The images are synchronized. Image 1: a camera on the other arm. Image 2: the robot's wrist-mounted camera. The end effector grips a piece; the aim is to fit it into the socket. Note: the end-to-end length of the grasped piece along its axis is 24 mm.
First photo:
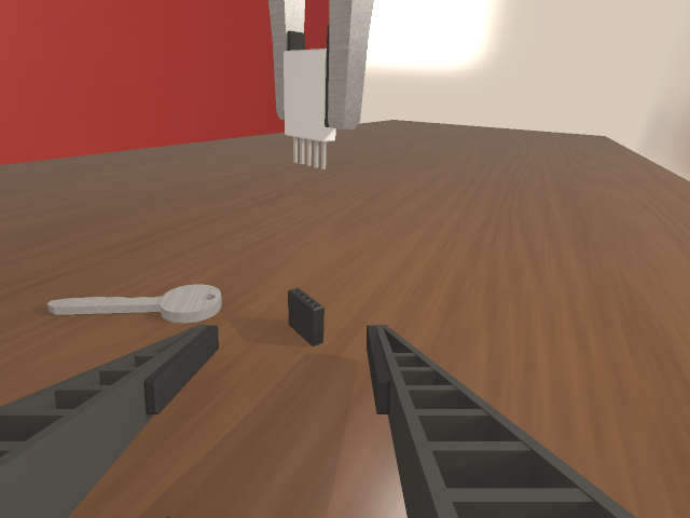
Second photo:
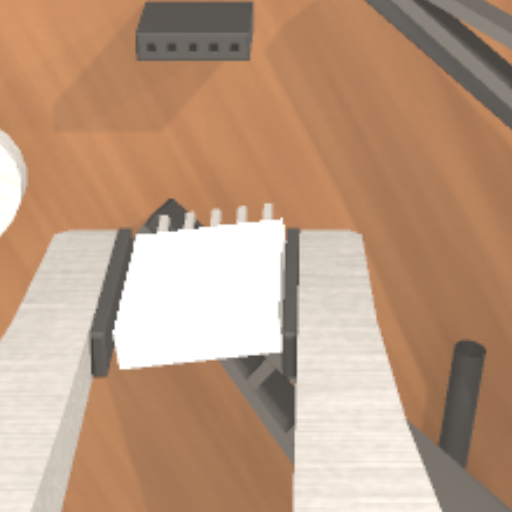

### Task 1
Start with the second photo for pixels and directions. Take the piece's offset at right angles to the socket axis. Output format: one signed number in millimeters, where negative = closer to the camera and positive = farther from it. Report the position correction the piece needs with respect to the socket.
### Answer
-2
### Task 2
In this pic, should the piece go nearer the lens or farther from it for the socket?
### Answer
Nearer
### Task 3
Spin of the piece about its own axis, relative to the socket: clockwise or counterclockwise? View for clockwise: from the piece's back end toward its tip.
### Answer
counterclockwise
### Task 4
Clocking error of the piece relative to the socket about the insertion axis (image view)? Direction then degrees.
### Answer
CCW 7 deg
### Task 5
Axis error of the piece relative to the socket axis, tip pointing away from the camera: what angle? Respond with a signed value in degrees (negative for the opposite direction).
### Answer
0
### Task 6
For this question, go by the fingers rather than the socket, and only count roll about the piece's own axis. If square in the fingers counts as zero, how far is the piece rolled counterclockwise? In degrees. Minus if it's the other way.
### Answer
+7
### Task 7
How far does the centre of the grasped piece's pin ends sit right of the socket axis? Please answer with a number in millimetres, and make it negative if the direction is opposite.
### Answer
+6
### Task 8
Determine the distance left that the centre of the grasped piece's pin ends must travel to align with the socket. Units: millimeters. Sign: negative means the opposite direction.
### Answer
+6
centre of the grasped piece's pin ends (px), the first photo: [308, 165]
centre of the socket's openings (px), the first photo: [305, 297]
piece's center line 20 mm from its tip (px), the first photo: [309, 71]
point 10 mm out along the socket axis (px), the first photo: [305, 266]
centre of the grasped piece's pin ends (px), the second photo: [216, 212]
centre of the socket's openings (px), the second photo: [192, 48]
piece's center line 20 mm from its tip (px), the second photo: [201, 319]
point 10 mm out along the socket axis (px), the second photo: [185, 78]
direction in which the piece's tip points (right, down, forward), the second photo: [0.00, -0.33, 0.94]
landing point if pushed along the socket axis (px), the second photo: [237, 68]
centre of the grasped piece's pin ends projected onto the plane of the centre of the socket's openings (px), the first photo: [307, 308]
